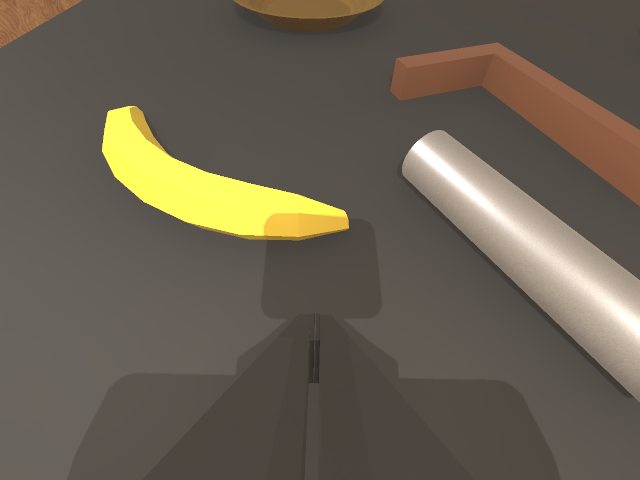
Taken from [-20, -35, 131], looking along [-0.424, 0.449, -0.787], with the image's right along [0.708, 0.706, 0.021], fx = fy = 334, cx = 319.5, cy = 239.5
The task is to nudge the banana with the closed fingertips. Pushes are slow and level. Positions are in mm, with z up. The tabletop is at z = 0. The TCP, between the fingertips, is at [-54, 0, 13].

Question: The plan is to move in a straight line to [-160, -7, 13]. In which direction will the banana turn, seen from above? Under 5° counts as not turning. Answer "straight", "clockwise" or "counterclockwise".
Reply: straight

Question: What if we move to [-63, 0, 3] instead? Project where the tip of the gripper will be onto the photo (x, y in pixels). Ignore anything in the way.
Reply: [299, 328]

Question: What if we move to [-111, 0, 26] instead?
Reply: [217, 224]

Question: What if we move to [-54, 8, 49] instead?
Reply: [335, 266]

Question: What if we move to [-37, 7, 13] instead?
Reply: [362, 351]

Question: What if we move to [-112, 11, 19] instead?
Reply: [240, 221]
